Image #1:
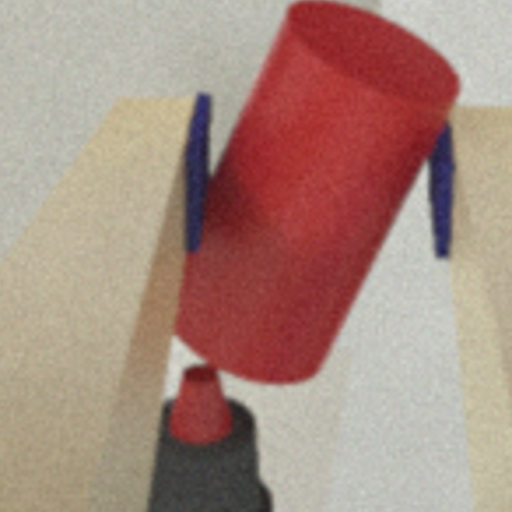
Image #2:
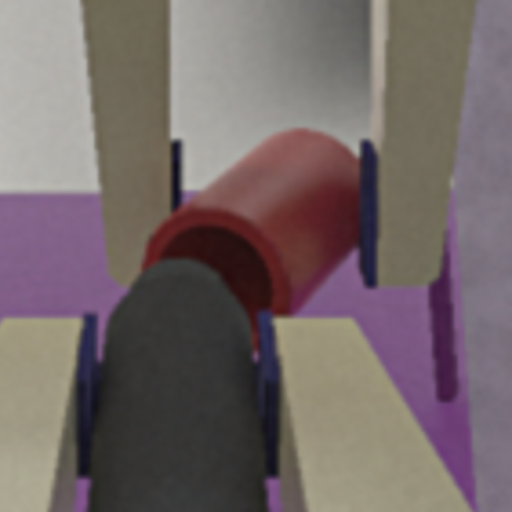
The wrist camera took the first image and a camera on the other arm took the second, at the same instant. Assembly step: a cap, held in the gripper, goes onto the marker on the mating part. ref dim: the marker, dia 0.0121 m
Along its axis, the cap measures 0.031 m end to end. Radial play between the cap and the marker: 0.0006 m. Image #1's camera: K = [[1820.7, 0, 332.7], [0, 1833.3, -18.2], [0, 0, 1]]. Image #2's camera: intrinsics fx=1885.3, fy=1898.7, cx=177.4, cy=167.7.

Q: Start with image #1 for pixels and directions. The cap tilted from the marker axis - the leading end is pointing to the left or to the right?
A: left

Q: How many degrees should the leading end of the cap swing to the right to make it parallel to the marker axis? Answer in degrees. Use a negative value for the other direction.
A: 22

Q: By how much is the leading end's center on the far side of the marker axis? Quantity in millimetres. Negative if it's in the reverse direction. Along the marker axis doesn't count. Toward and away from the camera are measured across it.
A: 0.8

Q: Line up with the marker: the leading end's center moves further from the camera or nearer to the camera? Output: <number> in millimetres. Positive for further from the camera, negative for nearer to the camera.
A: -0.8

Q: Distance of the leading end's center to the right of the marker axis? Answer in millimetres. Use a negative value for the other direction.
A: 3.9

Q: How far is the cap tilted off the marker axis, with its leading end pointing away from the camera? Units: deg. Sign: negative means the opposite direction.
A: 2
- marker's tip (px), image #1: (200, 373)
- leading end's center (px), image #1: (241, 327)
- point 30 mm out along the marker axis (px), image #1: (200, 83)
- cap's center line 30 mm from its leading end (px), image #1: (368, 60)
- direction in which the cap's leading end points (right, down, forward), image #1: [-0.40, 0.85, 0.34]
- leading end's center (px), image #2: (213, 284)
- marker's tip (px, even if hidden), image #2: (177, 290)
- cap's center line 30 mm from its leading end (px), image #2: (302, 200)
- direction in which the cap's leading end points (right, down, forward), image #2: [-0.37, 0.28, -0.89]
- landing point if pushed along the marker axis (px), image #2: (214, 299)
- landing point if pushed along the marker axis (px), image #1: (241, 368)
